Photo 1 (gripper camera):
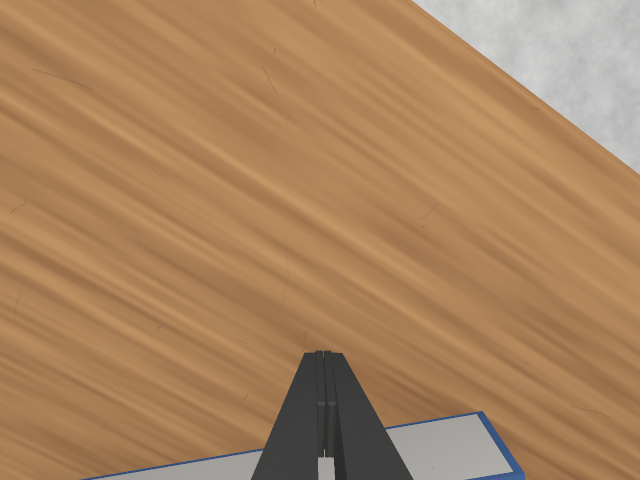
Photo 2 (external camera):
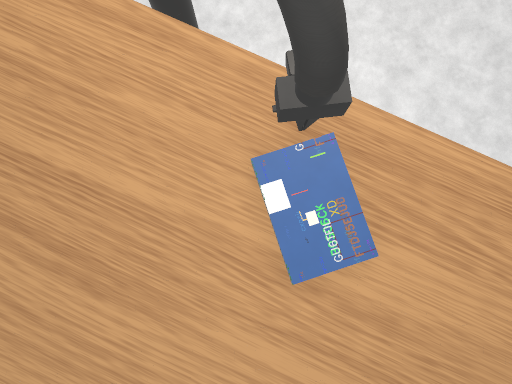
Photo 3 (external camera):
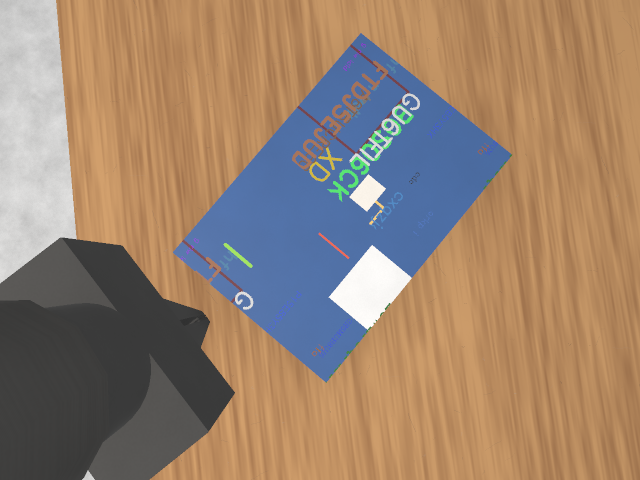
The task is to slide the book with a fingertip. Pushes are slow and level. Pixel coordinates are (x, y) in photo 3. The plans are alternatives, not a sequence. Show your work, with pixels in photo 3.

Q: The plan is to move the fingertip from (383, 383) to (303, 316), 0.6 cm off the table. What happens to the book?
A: Center of mass: (343, 205)
Looking along the push, its line passes 7.4 cm left of the center of mass.
Pushing on the left turns it clockwise.
Answer: It slides, and turns clockwise by about 15° (seen from above).

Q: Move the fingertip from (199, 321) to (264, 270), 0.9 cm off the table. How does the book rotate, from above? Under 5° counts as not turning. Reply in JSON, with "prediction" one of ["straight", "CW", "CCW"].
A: Center of mass: (343, 205)
Looking along the push, its line passes 0.1 cm right of the center of mass.
That leaves almost no lever to turn it.
Answer: {"prediction": "straight"}

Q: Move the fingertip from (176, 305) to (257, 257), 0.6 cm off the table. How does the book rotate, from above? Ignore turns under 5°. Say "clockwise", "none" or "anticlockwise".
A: Center of mass: (343, 205)
The line of the push goes through the center of mass.
That leaves almost no lever to turn it.
Answer: none

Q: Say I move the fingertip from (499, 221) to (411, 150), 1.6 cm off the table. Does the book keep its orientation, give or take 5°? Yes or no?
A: Center of mass: (343, 205)
Looking along the push, its line passes 5.7 cm right of the center of mass.
Pushing on the right turns it counterclockwise.
Answer: No

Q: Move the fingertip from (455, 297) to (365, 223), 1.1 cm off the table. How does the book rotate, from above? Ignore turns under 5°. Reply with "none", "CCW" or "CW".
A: Center of mass: (343, 205)
The line of the push goes through the center of mass.
That leaves almost no lever to turn it.
Answer: none

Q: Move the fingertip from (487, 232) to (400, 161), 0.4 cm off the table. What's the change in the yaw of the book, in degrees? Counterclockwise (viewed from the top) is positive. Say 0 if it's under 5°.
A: Center of mass: (343, 205)
Looking along the push, its line passes 5.0 cm right of the center of mass.
Pushing on the right turns it counterclockwise.
Answer: 24

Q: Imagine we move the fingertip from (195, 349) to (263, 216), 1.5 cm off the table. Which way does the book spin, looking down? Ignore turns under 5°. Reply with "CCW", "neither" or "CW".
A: Center of mass: (343, 205)
Looking along the push, its line passes 4.4 cm left of the center of mass.
Pushing on the left turns it clockwise.
Answer: CW

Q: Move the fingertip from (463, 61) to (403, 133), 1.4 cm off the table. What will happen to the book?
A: Center of mass: (343, 205)
The line of the push goes through the center of mass.
That leaves almost no lever to turn it.
Answer: It slides along with almost no turn.
